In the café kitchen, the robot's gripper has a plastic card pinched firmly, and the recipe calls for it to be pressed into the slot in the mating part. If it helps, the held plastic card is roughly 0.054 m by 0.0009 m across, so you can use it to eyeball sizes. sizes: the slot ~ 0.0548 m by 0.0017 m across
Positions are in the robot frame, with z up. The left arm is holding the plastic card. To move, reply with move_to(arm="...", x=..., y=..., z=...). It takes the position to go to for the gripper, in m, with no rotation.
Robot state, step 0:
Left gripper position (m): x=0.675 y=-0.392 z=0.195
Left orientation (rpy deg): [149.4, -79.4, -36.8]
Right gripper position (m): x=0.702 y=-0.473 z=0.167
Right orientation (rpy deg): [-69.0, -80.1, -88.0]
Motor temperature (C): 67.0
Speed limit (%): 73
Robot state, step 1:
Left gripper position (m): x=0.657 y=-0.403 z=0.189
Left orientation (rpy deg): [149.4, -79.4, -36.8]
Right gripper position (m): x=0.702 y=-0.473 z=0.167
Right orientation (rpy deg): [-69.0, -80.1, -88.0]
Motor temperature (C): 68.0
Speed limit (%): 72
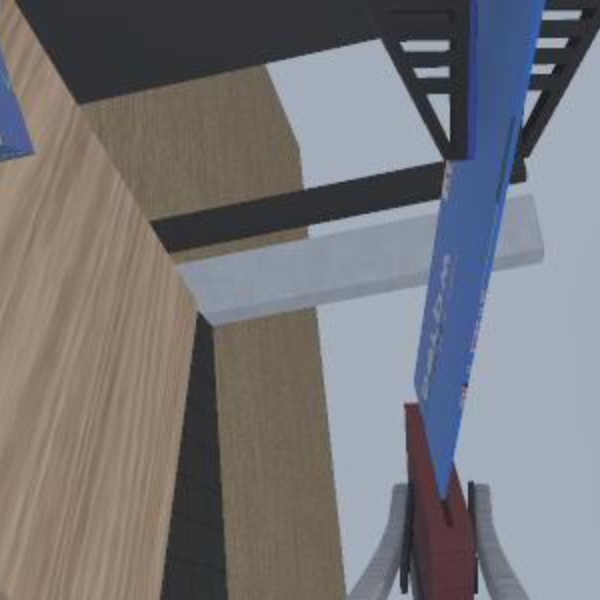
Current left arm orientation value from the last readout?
[149.4, -79.4, -36.8]

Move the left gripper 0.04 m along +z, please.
move_to(arm="left", x=0.657, y=-0.403, z=0.229)
